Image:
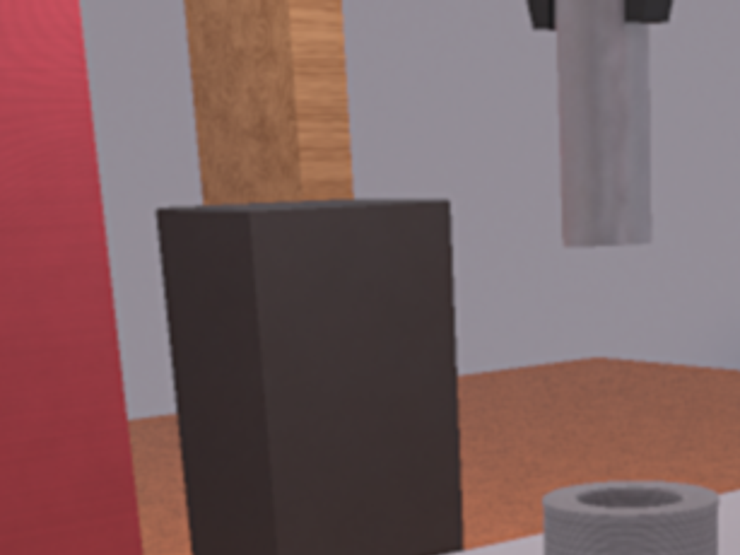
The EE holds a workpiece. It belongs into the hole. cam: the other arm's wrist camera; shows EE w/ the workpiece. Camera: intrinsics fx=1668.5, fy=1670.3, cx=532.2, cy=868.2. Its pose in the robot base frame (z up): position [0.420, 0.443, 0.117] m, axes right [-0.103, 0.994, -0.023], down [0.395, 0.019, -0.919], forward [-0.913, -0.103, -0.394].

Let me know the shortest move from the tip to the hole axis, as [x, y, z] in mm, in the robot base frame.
[-6.5, 3.6, 0.0]
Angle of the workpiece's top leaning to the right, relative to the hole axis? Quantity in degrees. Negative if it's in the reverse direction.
-1
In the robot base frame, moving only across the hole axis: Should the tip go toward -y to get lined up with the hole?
No
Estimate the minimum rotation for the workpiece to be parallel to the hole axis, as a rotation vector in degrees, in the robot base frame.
[-1, 1, 0]
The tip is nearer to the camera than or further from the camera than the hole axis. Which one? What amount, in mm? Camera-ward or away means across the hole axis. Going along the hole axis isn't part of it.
Hard to tell from this view: probably between 12.0 mm nearer and 2.0 mm nearer. I'd look again from closer, or from another side.
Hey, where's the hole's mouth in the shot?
(630, 497)
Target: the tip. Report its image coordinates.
(607, 244)
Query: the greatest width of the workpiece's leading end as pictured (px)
89
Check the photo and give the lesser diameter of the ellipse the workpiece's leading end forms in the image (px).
4
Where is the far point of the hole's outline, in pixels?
(630, 487)
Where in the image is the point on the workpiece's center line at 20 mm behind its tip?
(604, 111)
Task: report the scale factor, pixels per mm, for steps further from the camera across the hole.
1.1
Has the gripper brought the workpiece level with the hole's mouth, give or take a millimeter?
No
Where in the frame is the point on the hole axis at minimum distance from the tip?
(630, 242)
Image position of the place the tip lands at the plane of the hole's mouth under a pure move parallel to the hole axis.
(608, 504)
